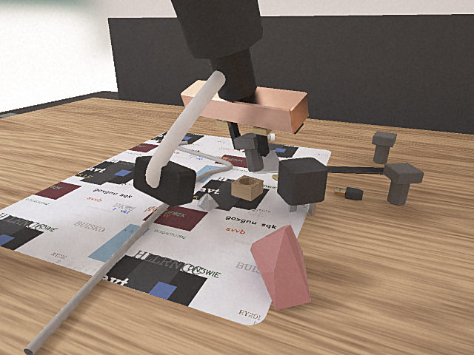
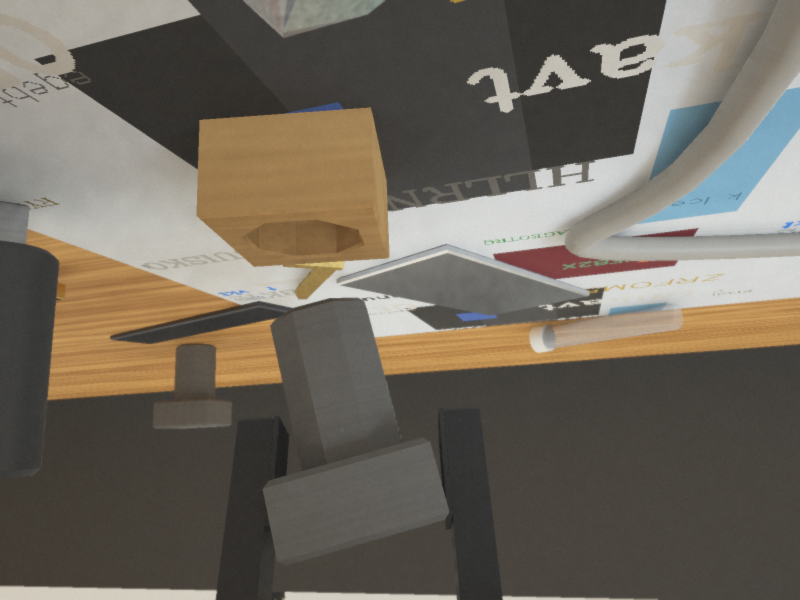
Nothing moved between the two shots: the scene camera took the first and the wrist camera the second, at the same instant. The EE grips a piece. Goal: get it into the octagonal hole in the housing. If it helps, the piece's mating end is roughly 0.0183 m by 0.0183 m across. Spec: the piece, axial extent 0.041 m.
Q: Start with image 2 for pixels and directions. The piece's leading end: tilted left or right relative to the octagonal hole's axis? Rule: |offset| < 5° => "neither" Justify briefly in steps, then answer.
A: Leading end at (319, 312)
30 mm back along its center line: (356, 466)
If it were straight, that would be at (321, 472)
The difference has a component of 34.7 px right
At about 5.49 px/mm, that's 34.7 / 5.49 = 6.3 mm
Its rear end leans asin(6.3 / 30) = 12° that way, so its leading end points left
Final answer: left
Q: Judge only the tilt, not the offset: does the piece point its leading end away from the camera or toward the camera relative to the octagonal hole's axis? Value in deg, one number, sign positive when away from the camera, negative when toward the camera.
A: +3
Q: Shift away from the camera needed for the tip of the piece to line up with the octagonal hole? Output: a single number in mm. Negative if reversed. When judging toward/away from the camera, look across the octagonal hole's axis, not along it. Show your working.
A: Image 2: leading end at (319, 312), octagonal hole at (305, 241)
Image 1: leading end at (256, 169), octagonal hole at (247, 181)
Let g be the gap along the axis, d the offset away from image 2's camera, and s the offset to the right in image 2
s ≈ 2.4 mm
In image 2 it looks 13.8 mm out along the axis: 0.95 g + 0.32 d = 13.8
In image 1 it looks 9.6 mm across the axis (right is positive): 0.69 d - 0.72 s = 9.6
Solving: g = 9.0 mm, d = 16.4 mm
Final answer: -16.4
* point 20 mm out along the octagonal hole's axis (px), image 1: (247, 165)
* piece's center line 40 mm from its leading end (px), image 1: (250, 136)
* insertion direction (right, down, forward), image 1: [0.00, 0.91, 0.41]
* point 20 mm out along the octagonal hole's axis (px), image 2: (306, 357)
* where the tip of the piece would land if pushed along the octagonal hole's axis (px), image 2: (318, 268)
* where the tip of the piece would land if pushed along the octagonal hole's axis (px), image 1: (255, 176)
